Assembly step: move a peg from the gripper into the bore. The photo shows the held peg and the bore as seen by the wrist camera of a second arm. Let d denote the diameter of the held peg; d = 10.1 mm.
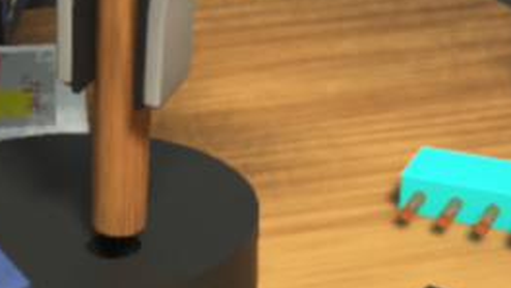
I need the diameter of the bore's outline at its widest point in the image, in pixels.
56
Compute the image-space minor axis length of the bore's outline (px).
26
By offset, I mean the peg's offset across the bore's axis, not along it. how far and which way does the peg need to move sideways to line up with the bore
1 mm left
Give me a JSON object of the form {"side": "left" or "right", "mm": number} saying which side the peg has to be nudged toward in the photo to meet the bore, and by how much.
{"side": "left", "mm": 1}
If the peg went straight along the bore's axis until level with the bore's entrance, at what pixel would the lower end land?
(118, 237)
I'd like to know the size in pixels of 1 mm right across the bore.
5.4
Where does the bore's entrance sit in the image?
(113, 245)
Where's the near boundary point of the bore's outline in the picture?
(113, 258)
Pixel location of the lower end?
(118, 220)
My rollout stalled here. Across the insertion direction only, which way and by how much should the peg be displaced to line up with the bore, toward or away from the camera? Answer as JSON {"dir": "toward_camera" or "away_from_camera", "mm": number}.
{"dir": "toward_camera", "mm": 3}
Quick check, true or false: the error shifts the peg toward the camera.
False
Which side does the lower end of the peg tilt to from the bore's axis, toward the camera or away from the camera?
away
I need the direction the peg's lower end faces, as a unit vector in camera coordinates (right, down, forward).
[-0.05, 0.78, 0.62]
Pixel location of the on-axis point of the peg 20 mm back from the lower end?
(121, 127)
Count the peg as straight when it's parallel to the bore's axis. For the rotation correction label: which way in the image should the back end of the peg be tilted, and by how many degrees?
Left, 3.3°
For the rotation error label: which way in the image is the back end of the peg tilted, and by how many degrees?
Right, 3.3°
